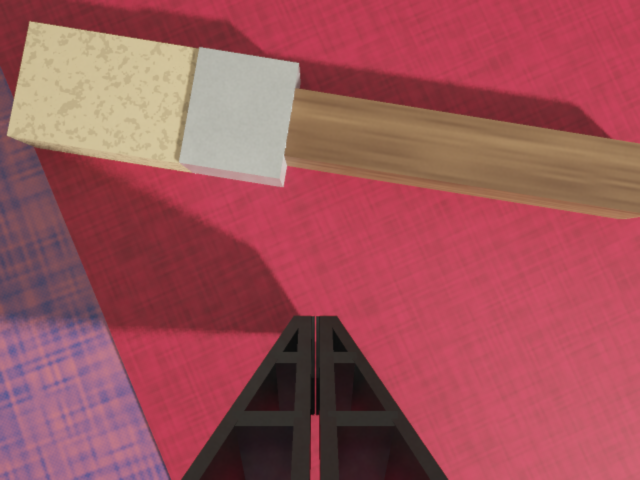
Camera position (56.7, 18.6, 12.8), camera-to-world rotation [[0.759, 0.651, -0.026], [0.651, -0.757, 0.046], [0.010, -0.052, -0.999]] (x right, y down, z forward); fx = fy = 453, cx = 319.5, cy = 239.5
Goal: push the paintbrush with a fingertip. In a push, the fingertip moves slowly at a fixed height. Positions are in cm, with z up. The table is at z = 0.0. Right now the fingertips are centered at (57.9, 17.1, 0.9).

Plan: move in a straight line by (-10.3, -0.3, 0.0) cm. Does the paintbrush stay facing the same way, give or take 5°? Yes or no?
No

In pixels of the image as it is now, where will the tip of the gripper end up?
(11, 87)

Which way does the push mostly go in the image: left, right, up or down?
left

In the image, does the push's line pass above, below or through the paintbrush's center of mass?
Below it

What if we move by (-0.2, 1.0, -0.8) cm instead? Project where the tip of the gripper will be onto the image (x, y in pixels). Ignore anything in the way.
(332, 298)
